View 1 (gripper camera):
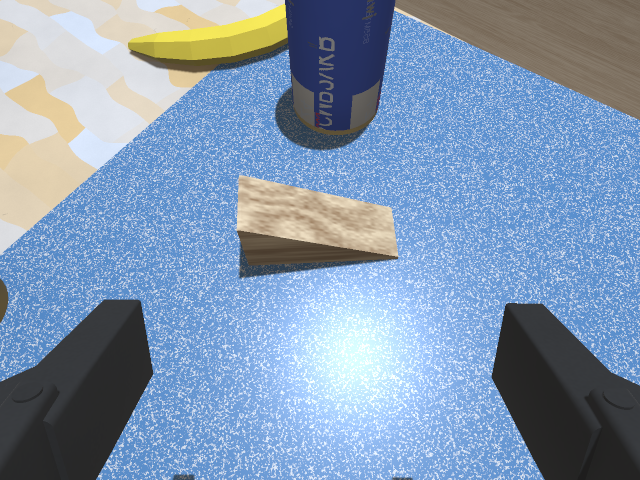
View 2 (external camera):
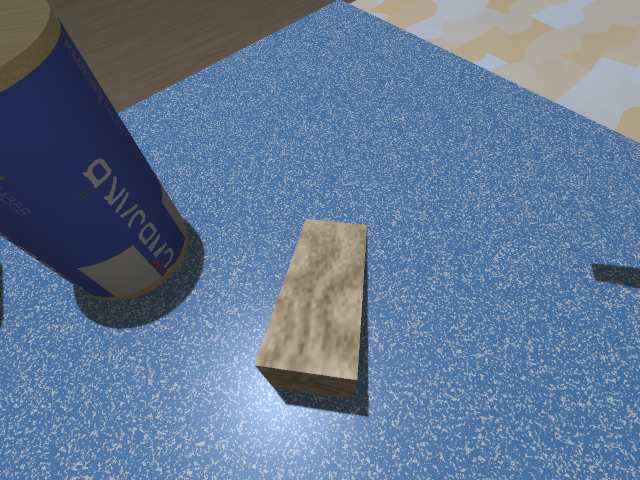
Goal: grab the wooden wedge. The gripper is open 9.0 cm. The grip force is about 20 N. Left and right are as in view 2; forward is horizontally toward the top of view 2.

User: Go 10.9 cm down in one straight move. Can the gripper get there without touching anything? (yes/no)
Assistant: yes
